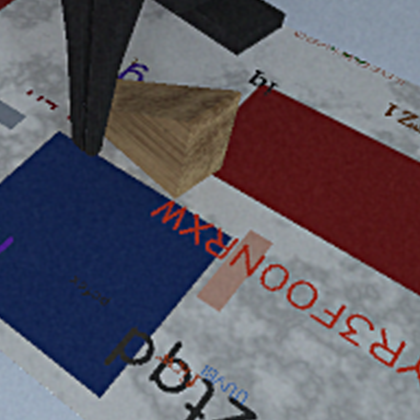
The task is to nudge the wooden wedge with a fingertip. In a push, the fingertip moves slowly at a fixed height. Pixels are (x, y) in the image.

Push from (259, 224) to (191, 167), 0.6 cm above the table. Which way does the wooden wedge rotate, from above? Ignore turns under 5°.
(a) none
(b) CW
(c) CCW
a
